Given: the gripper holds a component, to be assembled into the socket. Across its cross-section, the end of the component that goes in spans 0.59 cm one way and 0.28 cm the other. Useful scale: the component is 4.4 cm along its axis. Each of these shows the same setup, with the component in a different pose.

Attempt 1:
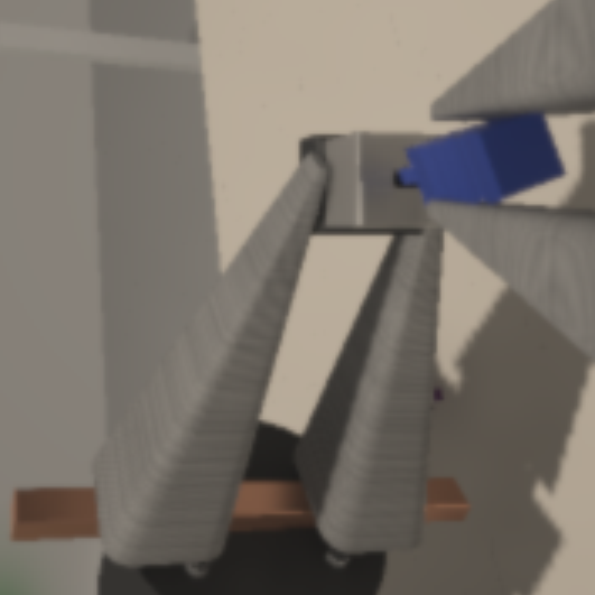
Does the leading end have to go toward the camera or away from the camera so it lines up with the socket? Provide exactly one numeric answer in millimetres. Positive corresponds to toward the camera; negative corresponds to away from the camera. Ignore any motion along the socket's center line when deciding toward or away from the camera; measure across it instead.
+0.6
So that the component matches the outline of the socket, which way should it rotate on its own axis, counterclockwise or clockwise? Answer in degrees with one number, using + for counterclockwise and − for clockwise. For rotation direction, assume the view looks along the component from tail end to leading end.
-21
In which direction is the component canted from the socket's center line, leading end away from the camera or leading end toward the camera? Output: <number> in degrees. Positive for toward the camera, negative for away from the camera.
-10
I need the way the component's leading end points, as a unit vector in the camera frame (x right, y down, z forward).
[-0.14, 0.05, 0.99]
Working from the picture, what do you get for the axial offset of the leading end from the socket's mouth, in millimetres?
1.8 mm

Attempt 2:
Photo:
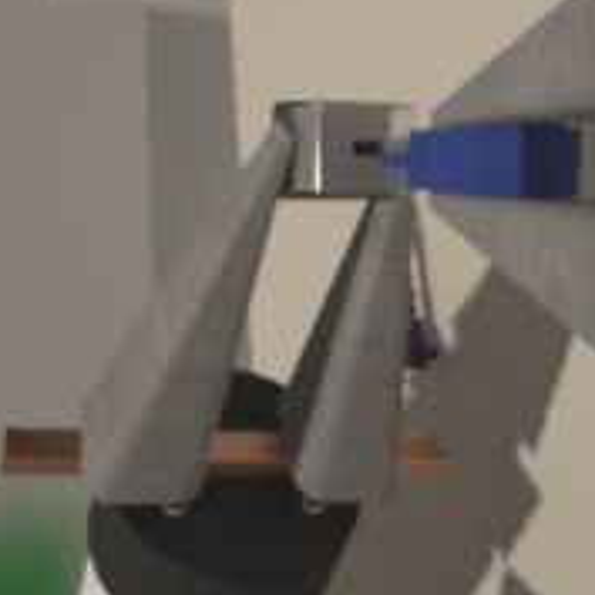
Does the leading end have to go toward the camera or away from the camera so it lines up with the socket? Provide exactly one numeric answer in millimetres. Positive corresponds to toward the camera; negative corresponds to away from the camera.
+2.5
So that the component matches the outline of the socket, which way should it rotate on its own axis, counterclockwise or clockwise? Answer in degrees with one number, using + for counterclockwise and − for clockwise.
0
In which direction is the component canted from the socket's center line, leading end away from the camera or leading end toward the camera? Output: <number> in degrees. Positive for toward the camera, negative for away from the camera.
+4
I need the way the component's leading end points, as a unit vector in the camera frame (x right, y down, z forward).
[-0.31, -0.01, 0.95]
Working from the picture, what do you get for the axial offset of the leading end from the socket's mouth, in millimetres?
5.0 mm

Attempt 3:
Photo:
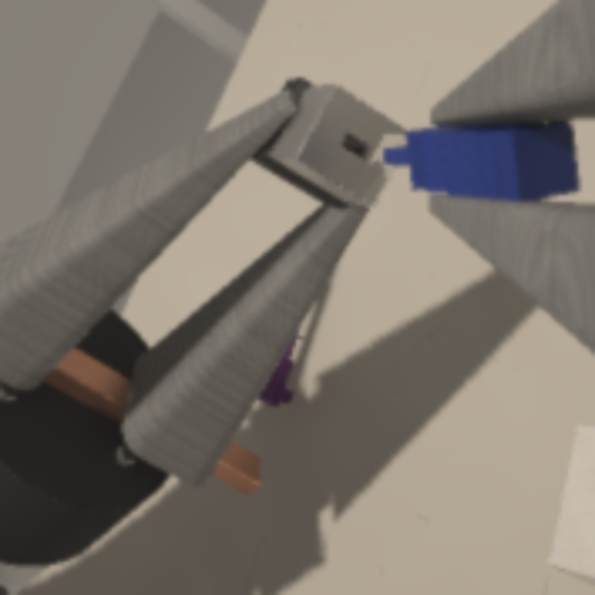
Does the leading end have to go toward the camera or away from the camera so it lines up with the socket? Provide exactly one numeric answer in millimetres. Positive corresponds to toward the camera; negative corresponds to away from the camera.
+1.0
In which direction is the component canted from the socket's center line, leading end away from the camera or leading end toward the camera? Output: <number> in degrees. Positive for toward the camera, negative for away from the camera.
-2
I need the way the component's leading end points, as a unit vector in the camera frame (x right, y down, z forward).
[-0.28, -0.04, 0.96]
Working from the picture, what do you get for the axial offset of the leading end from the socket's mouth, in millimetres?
15.3 mm

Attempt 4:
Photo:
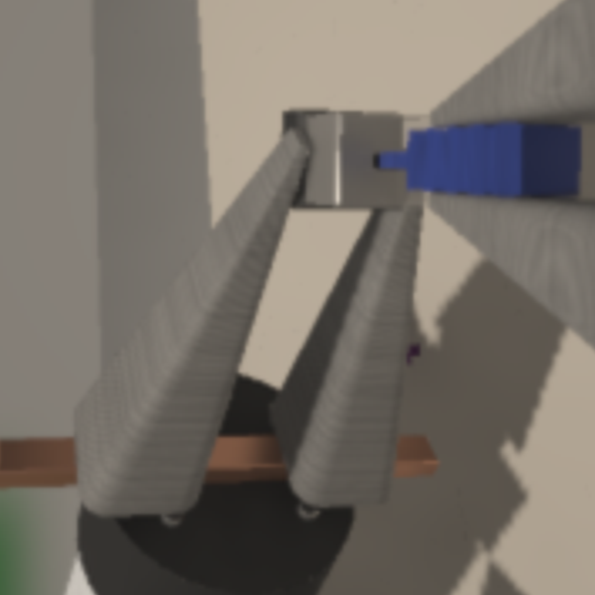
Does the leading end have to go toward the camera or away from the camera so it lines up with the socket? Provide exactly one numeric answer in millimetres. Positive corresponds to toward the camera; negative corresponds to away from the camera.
0.0
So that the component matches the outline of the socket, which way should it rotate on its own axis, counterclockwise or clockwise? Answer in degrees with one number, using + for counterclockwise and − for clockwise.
0
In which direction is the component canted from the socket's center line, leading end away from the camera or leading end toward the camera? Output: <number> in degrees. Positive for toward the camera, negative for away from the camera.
0
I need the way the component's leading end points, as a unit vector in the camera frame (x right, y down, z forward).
[-0.31, -0.01, 0.95]
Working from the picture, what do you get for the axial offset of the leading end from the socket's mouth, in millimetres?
2.2 mm

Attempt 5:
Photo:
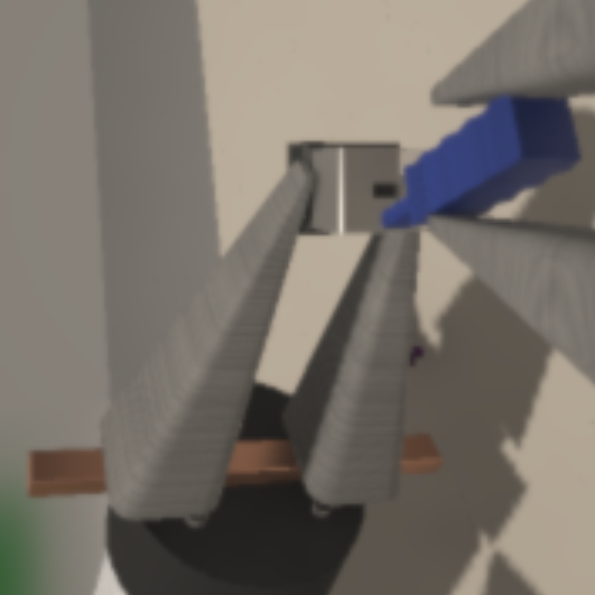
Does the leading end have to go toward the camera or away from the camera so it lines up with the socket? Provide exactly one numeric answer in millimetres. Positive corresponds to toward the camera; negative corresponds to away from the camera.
-5.4
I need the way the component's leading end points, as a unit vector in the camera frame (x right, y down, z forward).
[-0.30, 0.33, 0.89]
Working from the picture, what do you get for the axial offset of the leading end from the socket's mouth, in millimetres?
15.7 mm

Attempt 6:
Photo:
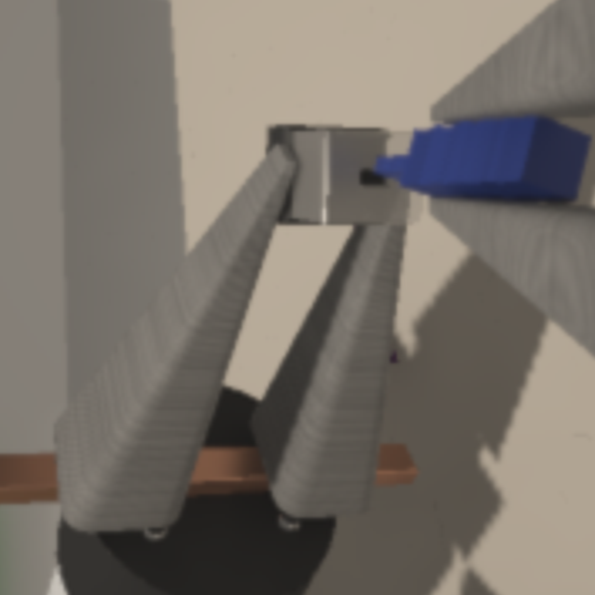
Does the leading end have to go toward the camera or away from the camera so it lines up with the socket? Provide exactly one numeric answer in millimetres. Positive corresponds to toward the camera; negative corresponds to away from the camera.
+0.7
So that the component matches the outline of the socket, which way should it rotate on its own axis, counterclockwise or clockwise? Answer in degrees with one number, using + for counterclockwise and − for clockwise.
+17
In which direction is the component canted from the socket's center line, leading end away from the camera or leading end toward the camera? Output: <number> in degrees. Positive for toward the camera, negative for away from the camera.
0
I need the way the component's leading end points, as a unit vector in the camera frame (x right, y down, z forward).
[-0.35, 0.04, 0.93]
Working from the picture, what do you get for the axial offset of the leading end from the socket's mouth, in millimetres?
3.9 mm

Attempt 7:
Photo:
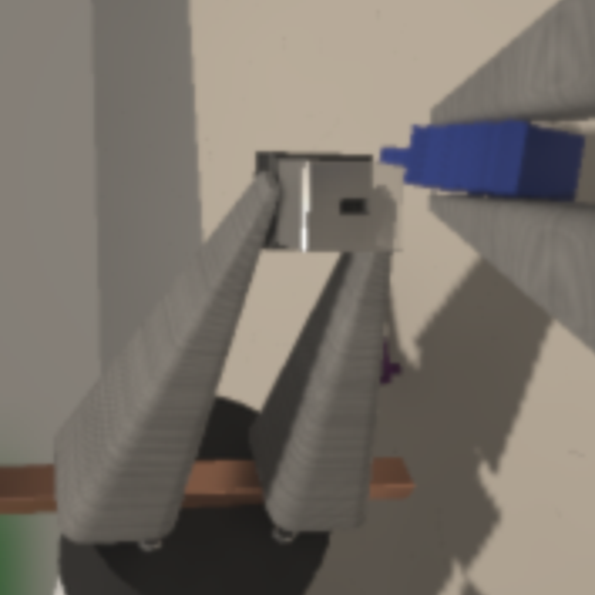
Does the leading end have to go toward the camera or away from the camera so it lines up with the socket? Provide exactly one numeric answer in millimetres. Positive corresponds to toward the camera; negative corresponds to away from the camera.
+3.4
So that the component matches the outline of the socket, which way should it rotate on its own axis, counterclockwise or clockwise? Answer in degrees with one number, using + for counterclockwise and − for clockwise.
+9
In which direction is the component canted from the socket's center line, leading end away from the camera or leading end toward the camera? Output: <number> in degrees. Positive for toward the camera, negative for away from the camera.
0
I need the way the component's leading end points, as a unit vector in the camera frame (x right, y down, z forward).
[-0.31, -0.03, 0.95]
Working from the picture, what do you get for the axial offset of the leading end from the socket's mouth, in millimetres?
7.3 mm

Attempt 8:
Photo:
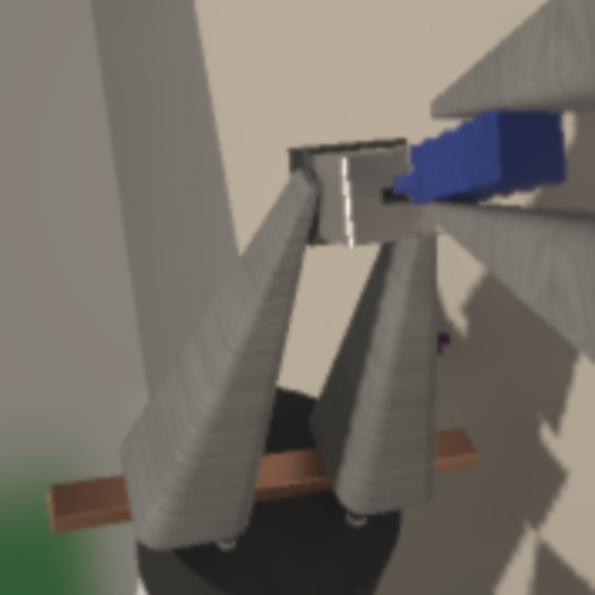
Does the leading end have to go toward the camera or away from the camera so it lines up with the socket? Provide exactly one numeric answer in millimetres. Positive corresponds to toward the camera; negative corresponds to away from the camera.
-0.2
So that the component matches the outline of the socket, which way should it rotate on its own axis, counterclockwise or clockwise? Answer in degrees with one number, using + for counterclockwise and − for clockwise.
+7
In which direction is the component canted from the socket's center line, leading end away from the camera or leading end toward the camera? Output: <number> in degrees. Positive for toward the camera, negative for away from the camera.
-7
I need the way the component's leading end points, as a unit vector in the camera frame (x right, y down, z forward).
[-0.20, 0.14, 0.97]
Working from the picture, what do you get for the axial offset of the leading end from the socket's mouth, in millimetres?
4.8 mm
